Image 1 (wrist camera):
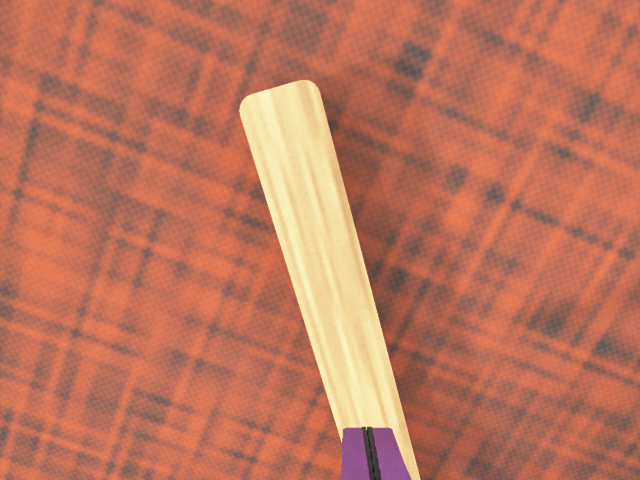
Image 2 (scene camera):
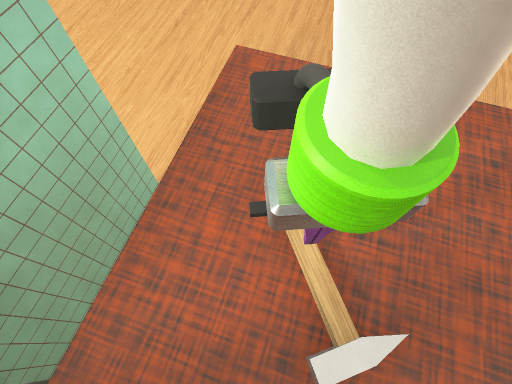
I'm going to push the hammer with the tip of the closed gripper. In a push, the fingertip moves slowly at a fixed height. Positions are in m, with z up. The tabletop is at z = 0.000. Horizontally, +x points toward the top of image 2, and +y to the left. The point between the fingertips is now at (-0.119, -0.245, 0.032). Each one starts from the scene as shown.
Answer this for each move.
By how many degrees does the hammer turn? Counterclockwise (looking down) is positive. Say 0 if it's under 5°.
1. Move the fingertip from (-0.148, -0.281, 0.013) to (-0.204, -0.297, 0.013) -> -21
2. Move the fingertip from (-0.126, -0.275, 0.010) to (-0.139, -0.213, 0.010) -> 34
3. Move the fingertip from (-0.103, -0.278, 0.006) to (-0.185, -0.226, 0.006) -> 59
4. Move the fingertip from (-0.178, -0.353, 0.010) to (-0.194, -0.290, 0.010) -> -7
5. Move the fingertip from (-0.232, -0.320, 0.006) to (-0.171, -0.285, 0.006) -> 47
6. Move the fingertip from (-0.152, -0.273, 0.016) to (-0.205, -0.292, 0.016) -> -23
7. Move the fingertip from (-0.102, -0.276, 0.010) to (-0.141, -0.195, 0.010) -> 41
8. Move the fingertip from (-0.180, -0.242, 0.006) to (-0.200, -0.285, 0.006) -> -26
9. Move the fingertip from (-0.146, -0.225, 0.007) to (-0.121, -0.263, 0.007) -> -21
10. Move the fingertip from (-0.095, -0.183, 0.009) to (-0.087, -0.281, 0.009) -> -29
